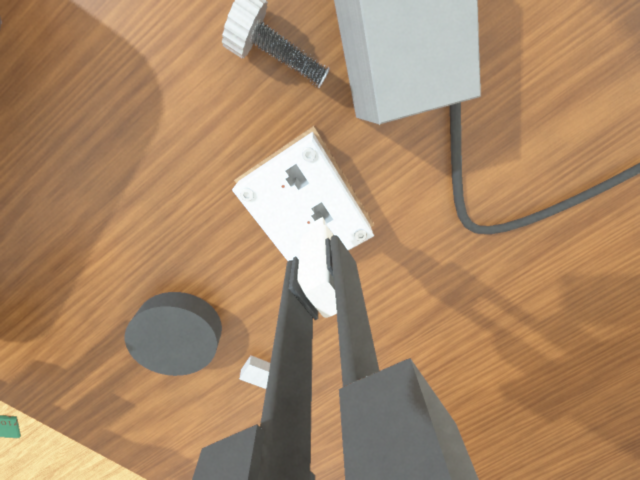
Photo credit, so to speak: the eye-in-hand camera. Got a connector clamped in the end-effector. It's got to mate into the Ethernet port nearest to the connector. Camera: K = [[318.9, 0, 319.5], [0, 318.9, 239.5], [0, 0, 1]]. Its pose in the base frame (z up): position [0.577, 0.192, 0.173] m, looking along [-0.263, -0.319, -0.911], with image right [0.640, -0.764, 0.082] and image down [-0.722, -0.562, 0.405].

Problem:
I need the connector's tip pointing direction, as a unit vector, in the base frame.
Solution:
[0.08, -0.03, -1.00]

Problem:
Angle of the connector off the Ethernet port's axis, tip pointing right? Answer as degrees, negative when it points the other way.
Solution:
0

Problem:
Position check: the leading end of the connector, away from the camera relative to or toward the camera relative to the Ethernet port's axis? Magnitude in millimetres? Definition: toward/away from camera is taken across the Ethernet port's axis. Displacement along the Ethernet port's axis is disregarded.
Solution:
0.0 mm

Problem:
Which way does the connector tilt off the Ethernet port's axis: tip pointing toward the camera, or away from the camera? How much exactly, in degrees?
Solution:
0°
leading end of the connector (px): (323, 230)
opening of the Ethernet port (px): (322, 214)
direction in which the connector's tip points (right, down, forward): [-0.01, -0.45, 0.89]
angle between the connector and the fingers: 0°
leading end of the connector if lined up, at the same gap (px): (323, 230)
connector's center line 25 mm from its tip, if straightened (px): (324, 258)
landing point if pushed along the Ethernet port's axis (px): (322, 214)
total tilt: 0°
